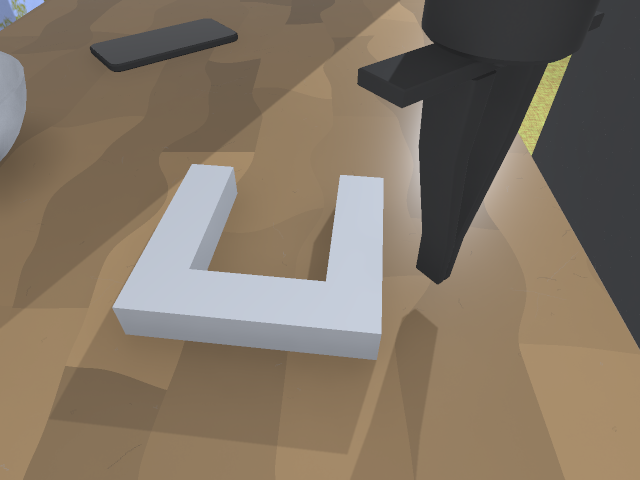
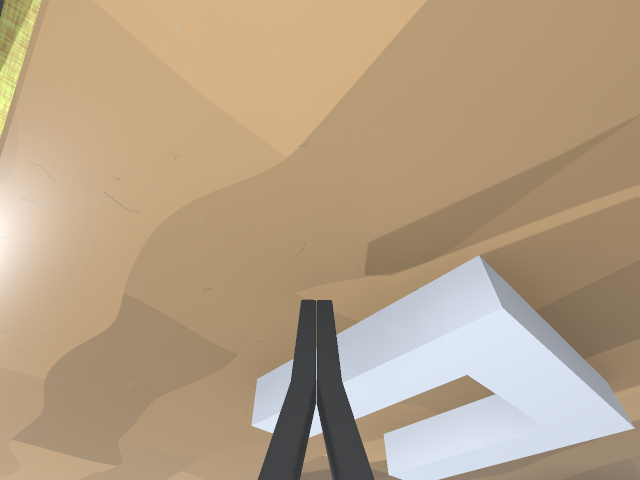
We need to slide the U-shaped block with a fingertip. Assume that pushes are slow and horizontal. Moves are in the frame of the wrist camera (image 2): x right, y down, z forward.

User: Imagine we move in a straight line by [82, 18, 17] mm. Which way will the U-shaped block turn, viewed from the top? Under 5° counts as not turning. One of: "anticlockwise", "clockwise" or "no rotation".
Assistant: clockwise

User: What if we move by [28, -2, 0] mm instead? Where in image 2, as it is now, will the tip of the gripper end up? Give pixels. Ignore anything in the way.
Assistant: [396, 309]
